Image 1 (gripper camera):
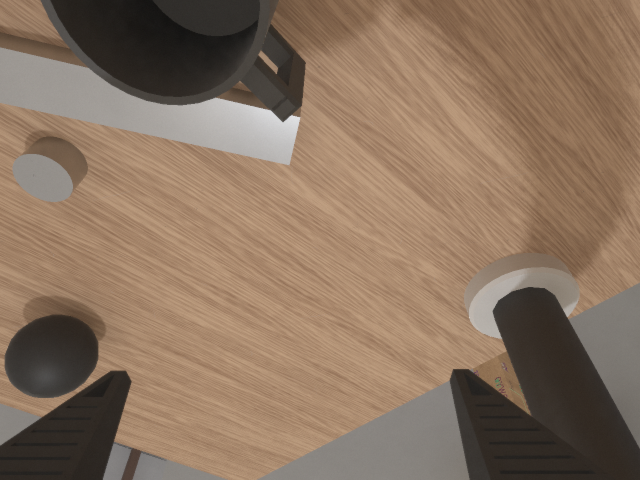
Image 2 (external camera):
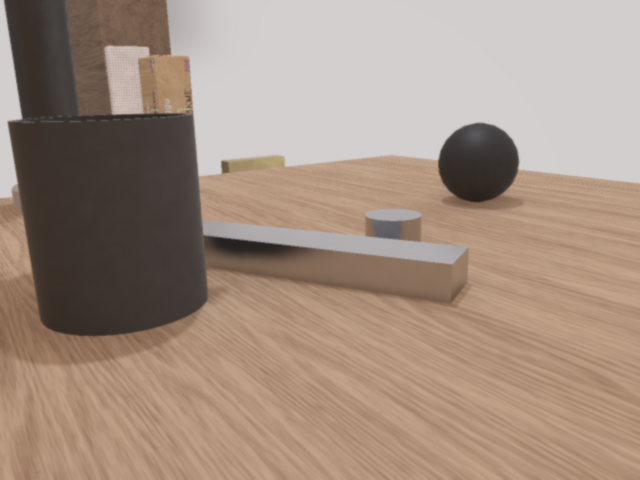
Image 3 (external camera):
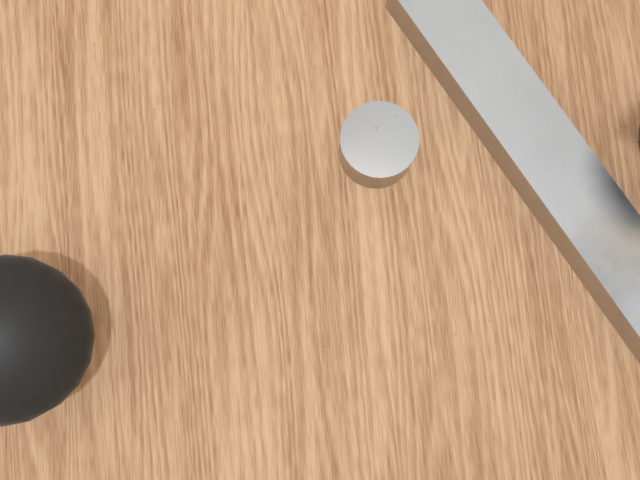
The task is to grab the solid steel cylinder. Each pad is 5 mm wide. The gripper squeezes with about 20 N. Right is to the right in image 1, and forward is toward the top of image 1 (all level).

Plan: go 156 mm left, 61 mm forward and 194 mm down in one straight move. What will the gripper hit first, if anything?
The mug
